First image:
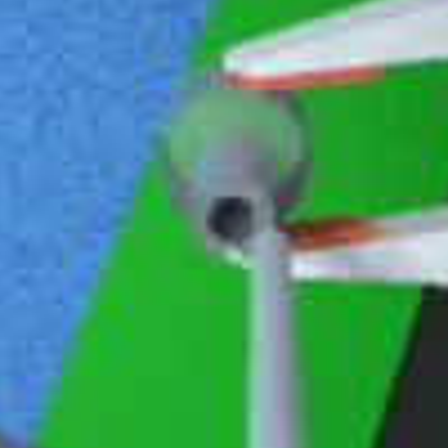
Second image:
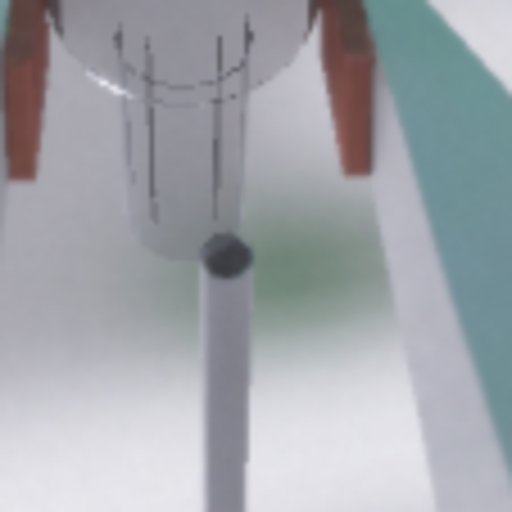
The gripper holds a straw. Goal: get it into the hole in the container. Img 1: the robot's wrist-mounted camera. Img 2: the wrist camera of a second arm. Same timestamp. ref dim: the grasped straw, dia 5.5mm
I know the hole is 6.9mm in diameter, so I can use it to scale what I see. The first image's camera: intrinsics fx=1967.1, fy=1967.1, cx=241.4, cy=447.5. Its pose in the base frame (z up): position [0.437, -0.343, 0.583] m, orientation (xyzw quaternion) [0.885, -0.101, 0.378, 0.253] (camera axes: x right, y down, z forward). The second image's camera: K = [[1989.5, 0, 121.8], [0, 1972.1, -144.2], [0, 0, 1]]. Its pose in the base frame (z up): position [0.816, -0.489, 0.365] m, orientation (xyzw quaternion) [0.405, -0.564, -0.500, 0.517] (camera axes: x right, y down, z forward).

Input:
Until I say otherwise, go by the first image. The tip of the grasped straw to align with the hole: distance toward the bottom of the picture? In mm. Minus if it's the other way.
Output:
-4.0
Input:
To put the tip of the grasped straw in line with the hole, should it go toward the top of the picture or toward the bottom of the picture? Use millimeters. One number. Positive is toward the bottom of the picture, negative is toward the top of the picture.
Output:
-4.0
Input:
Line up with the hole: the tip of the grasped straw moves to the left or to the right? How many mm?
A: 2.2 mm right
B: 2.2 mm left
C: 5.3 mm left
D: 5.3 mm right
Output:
C
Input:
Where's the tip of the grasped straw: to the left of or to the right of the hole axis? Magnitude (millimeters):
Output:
right, 5.3 mm
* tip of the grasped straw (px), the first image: (270,248)
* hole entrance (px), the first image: (232,220)
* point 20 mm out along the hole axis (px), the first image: (230,257)
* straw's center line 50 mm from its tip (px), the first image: (273,360)
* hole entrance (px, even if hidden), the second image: (184,210)
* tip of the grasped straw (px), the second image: (226,256)
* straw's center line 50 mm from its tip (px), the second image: (224,463)
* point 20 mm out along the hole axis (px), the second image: (185,304)
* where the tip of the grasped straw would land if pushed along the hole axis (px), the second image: (226,255)
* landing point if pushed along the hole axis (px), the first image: (270,248)
